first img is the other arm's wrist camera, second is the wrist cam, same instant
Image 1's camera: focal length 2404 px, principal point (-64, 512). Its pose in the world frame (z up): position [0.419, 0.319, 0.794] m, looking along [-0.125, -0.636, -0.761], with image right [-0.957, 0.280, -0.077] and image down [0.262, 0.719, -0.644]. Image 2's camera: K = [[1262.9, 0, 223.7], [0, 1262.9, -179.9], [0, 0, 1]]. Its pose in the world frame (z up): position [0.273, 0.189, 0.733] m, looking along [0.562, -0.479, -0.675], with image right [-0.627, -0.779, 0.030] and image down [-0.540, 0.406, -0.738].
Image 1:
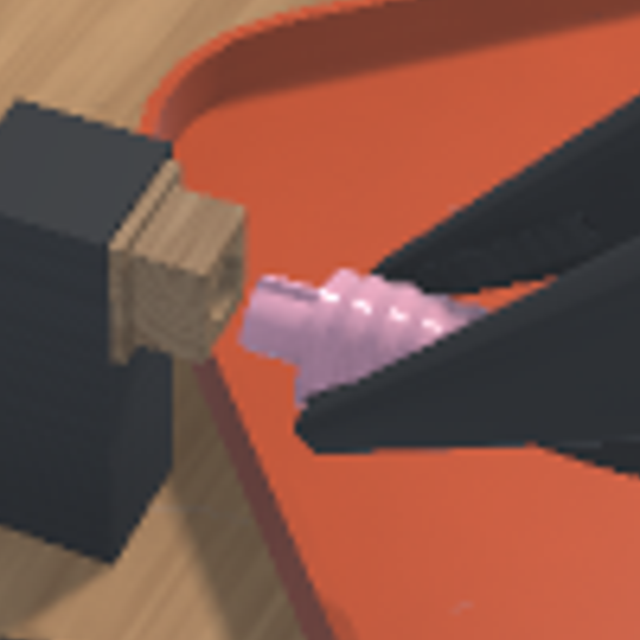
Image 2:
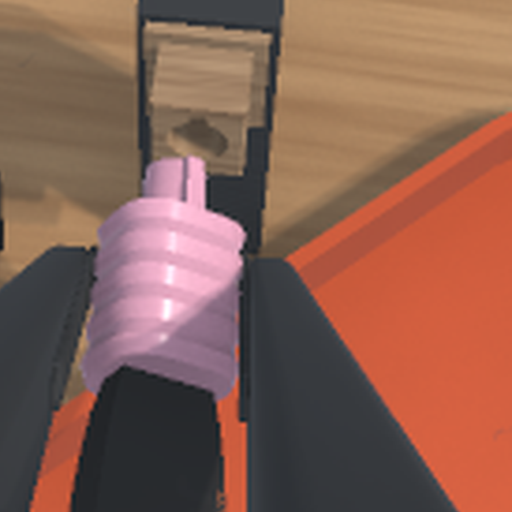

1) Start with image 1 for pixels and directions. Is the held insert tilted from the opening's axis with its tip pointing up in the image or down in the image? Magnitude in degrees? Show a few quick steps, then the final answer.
Tip at (251, 316)
10 mm back along its center line: (334, 340)
If it were straight, that would be at (332, 341)
The difference has a component of 1.9 px up in the image
At about 8.78 px/mm, that's 1.9 / 8.78 = 0.2 mm
Its back end leans asin(0.2 / 10) = 1° that way, so its tip points down in the image
Answer: down, 1 degree

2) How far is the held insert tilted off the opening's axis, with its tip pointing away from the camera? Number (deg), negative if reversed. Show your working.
If it were straight, the held insert would be seen about 75° from end-on
It's seen about 78° from end-on
Its back end leans 78 - 75 = 3° farther from the camera, so its tip points closer to the camera
Answer: -3

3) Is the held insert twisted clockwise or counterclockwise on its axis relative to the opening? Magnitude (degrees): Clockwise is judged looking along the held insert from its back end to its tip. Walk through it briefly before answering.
Across its tip, its midline runs from (243, 352) to (260, 280)
Matched to the opening, that would run from (250, 343) to (253, 289)
So it's rolled about 30° clockwise
Answer: clockwise, 30 degrees

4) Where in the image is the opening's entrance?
(226, 287)

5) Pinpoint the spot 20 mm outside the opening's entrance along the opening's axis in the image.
(388, 336)

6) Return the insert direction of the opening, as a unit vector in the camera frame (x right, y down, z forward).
[-0.88, -0.32, 0.36]

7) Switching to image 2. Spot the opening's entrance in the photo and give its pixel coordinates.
(197, 141)

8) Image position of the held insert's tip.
(176, 173)

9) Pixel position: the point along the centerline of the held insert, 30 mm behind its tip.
(155, 419)

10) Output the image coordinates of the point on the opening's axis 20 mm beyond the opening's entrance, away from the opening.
(177, 289)

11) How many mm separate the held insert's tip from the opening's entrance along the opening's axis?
4.2 mm

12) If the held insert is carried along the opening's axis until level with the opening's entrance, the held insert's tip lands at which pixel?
(180, 145)

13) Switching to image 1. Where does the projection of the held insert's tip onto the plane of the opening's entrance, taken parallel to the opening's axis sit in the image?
(218, 306)

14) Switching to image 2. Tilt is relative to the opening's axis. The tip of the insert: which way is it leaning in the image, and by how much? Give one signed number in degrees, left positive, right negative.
3°

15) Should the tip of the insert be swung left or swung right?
It should be swung right.
